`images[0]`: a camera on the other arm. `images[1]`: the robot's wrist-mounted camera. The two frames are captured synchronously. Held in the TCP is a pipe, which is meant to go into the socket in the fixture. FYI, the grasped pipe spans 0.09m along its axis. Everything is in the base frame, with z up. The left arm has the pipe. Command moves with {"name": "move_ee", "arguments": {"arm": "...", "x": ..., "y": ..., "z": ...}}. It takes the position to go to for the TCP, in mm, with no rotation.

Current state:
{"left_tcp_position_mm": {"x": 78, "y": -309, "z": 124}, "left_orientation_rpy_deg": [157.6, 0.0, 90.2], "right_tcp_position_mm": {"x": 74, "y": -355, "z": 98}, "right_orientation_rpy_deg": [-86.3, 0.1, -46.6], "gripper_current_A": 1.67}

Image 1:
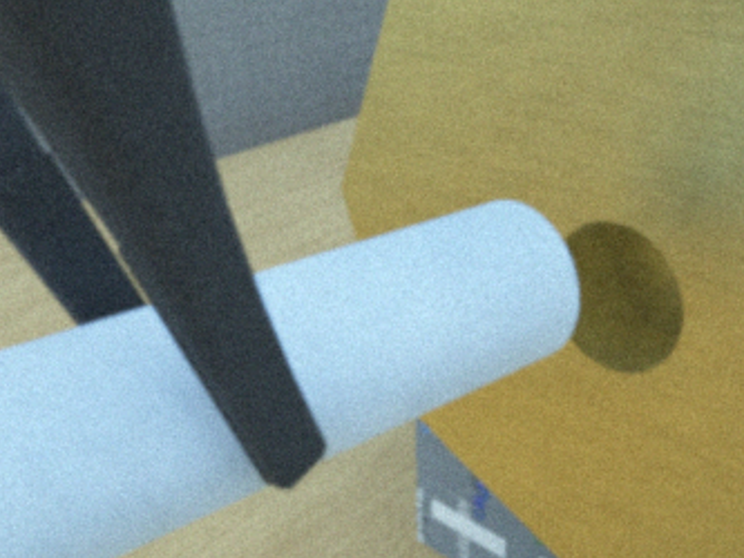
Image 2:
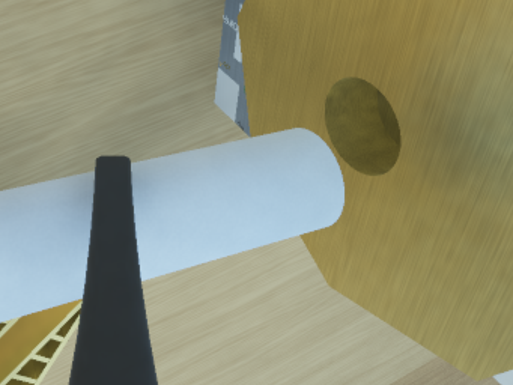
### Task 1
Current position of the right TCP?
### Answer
{"x": 74, "y": -355, "z": 98}
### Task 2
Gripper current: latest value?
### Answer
1.67 A
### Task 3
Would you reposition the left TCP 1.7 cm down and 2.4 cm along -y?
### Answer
{"name": "move_ee", "arguments": {"arm": "left", "x": 78, "y": -333, "z": 107}}
